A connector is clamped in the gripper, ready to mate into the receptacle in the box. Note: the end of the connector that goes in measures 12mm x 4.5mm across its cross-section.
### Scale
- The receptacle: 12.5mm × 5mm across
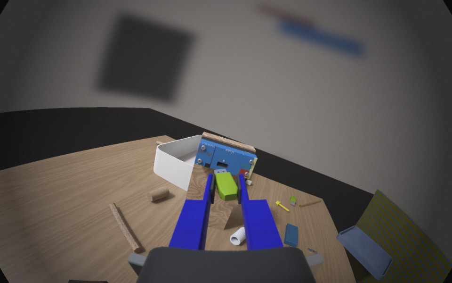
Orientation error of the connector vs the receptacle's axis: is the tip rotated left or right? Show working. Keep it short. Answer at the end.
Tip at [219, 171]
30 mm back along its center line: [226, 187]
If it were straight, that would be at [218, 185]
The difference has a component of 8.2 px right
At about 1.14 px/mm, that's 8.2 / 1.14 = 7.2 mm
Its back end leans asin(7.2 / 30) = 14° that way, so its tip points left
=> Left
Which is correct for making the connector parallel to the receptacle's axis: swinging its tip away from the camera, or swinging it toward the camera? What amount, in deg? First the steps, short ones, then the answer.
Tip at [219, 171]
30 mm back along its center line: [226, 187]
If it were straight, that would be at [218, 185]
The difference has a component of 2.5 px away from the camera
At about 0.98 px/mm, that's 2.5 / 0.98 = 2.6 mm
Its back end leans asin(2.6 / 30) = 5° that way, so its tip points toward the camera
=> Away, 5°
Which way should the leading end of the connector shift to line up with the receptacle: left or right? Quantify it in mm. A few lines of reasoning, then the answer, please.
Tip at [219, 171], receptacle at [222, 165]
Gap along the axis ≈ 12.7 mm
Pushed straight in, it lands at [220, 166]
Its miss has a component of 2.0 px left
Scale that way ≈ 0.9 px/mm
Offset = 2.0 / 0.9 = 2.2 mm
=> Right, 2.2 mm
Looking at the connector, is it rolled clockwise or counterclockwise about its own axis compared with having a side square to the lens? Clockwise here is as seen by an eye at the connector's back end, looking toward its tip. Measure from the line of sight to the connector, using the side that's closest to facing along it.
Clockwise
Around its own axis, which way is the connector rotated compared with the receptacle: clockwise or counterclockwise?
Counterclockwise
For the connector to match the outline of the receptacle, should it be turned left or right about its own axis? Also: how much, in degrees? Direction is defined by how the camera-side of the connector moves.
Right, 17°
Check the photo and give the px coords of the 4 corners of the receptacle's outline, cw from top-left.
[217, 161], [228, 164], [227, 168], [216, 165]
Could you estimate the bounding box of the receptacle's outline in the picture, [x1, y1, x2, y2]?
[216, 161, 228, 168]
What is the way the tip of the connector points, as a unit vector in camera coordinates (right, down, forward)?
[-0.23, -0.33, 0.91]
